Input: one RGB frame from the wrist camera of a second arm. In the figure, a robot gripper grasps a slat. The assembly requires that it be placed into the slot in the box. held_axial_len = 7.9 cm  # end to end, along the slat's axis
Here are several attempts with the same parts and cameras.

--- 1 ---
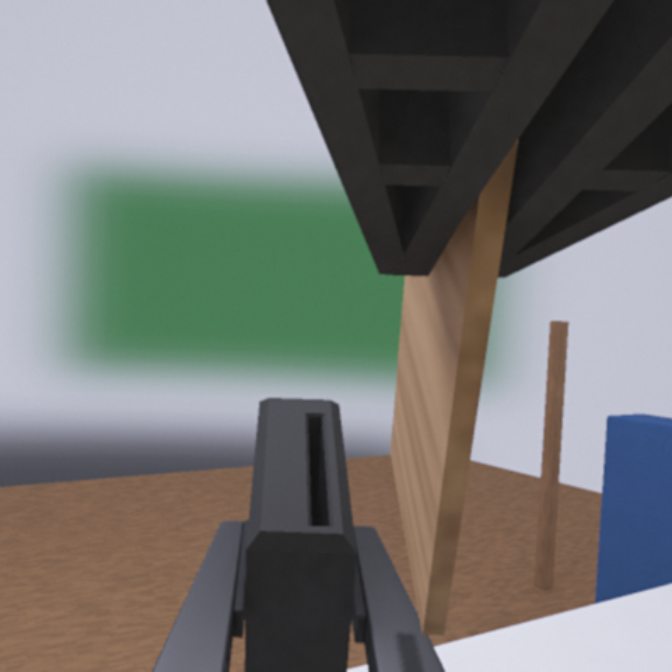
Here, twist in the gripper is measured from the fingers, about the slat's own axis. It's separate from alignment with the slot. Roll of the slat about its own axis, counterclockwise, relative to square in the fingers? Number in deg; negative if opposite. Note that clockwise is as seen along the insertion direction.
0
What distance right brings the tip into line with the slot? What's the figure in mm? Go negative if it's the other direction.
-16.0
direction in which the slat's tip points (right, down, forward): [0.01, 0.87, 0.49]

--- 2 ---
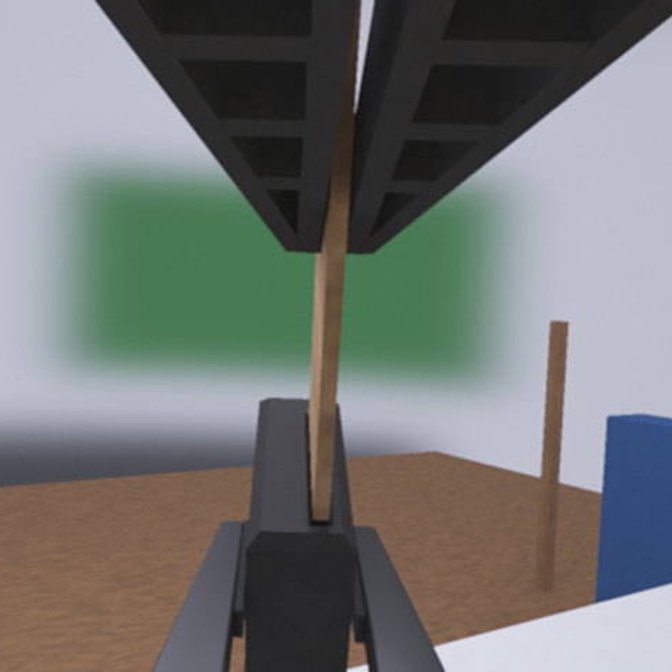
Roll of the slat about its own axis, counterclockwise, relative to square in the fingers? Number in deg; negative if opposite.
0
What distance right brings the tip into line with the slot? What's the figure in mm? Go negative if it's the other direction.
0.0
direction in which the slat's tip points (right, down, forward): [-0.02, 0.92, 0.40]

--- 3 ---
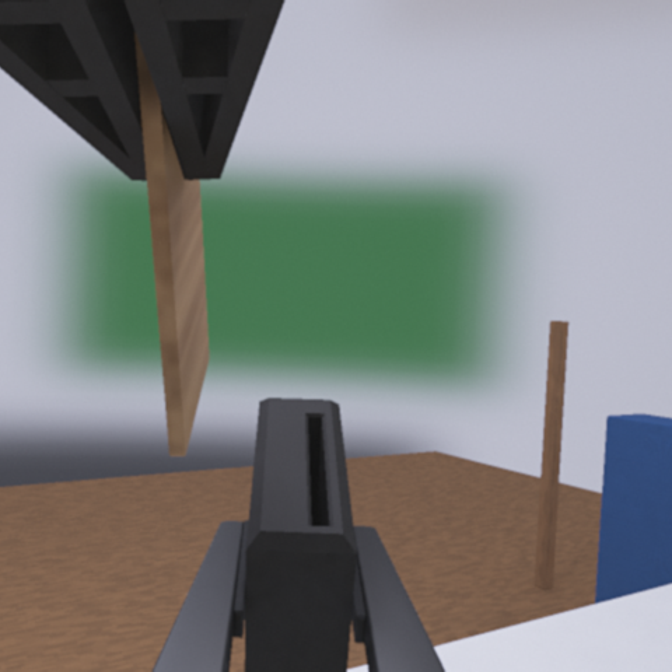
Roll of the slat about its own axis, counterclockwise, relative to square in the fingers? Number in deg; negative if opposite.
0
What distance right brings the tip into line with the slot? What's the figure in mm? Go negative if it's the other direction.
23.0
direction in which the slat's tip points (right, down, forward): [0.02, 0.92, 0.39]

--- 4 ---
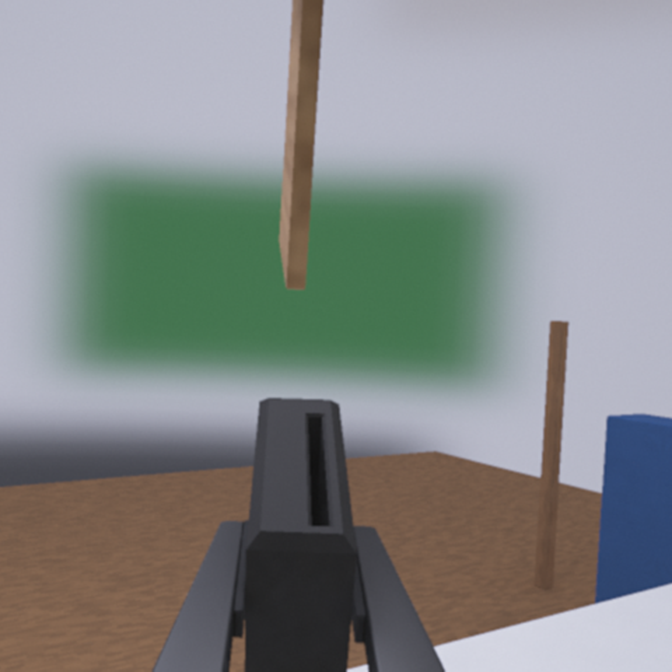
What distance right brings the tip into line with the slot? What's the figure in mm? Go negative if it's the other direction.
6.1
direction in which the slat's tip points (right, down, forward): [-0.05, 0.95, 0.30]

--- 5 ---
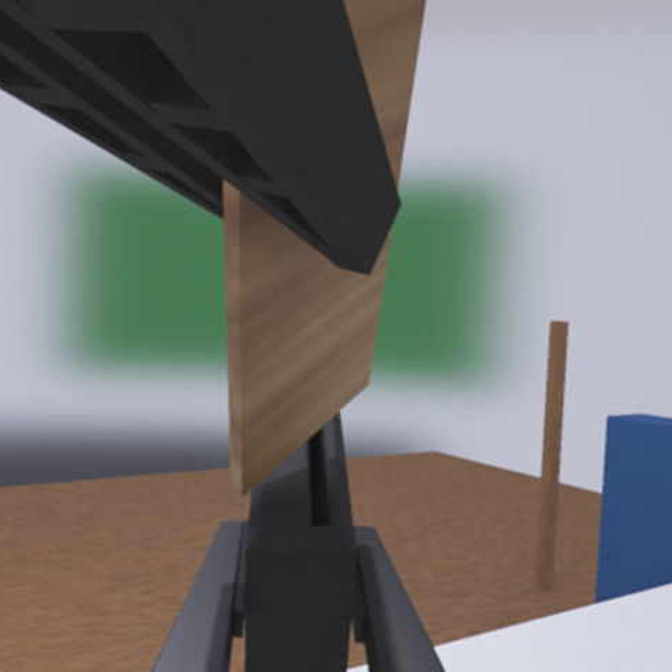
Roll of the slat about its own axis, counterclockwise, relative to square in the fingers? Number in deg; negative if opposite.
-2
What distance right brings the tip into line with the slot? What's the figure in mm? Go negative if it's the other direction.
2.7
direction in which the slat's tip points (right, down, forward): [-0.01, 0.74, 0.67]

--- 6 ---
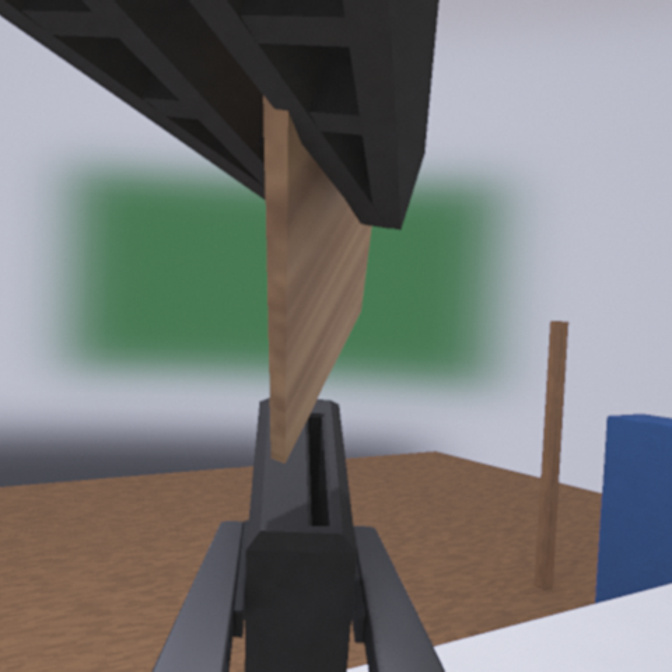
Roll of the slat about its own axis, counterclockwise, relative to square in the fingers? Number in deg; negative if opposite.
2
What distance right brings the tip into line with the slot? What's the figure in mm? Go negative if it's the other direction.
0.5
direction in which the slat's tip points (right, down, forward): [0.02, 0.62, 0.79]
